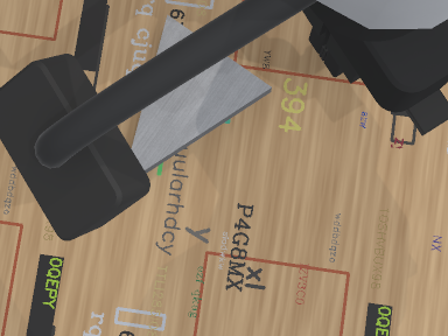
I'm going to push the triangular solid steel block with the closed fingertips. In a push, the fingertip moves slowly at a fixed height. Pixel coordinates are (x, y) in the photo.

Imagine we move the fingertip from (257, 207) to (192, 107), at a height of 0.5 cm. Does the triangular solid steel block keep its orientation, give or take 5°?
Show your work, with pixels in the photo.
In the photo, it goes mostly up.
The center of mass is at (187, 97).
The push's line passes through the center of mass.
Pushing up, through the center of mass, slides it with almost no turn.
Answer: Yes
